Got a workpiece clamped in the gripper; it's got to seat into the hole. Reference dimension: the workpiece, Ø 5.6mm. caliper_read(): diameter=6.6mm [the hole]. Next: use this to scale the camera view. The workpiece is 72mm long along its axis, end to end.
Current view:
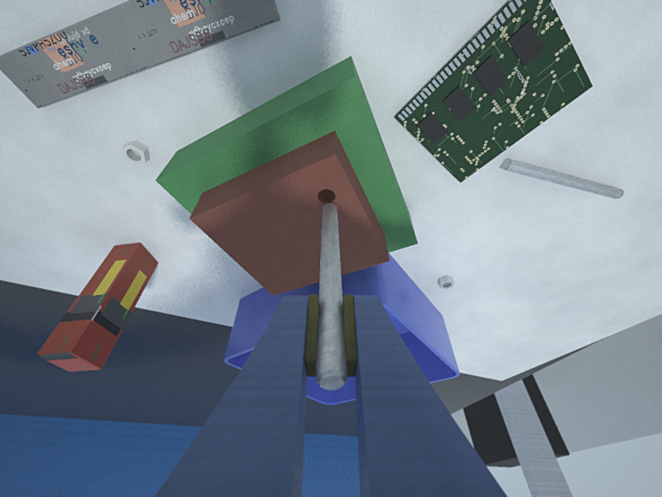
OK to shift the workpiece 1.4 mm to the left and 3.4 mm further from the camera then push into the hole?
Not yet. That move goes the wrong way. Swing the workpiece's back end 13.9° further from the camera, pivoting on its tip. Shift the workpiece 1.4 mm to the left and 3.4 mm nearer to the camera. Then guide it straight in.
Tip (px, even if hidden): (329, 209)
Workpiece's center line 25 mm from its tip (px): (330, 243)
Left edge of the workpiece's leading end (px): (324, 209)
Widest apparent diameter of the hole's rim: 17 px
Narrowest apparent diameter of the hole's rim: 14 px
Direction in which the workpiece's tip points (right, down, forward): [-0.01, -0.54, 0.84]
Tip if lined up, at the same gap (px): (326, 201)
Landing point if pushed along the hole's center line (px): (329, 204)
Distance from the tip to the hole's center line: 3.7 mm
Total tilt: 13.9°
